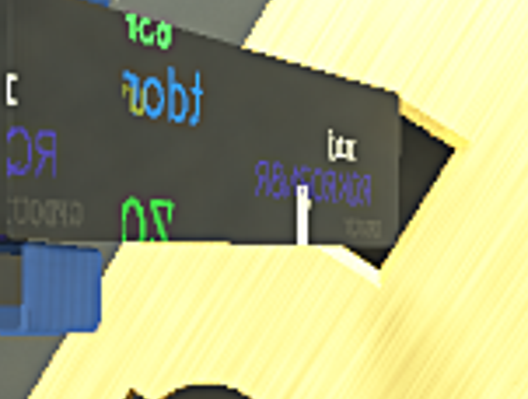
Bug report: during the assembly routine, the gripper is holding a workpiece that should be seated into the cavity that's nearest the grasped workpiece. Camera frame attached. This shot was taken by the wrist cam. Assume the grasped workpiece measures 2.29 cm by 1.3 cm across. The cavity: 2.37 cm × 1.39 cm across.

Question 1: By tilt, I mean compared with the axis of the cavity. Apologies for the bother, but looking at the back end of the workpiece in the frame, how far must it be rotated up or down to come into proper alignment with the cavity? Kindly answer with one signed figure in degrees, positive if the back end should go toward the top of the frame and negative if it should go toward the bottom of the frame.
+2°
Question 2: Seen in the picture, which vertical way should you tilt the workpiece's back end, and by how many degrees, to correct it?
Up, 2°
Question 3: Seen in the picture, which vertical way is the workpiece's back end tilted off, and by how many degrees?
Down, 2°
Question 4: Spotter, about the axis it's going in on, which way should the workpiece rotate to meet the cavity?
Clockwise
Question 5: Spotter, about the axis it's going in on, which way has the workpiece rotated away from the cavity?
Counterclockwise
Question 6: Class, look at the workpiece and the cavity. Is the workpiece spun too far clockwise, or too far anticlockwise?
anticlockwise
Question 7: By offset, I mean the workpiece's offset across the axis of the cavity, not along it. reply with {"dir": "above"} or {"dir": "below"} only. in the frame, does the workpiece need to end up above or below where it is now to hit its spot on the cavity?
{"dir": "below"}
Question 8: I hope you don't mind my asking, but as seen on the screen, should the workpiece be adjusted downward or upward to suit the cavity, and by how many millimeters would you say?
Downward, 1.0 mm
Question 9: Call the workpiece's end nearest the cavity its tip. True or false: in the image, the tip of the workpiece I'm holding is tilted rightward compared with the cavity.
True
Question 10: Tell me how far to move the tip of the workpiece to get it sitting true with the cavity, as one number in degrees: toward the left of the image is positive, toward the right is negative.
14°
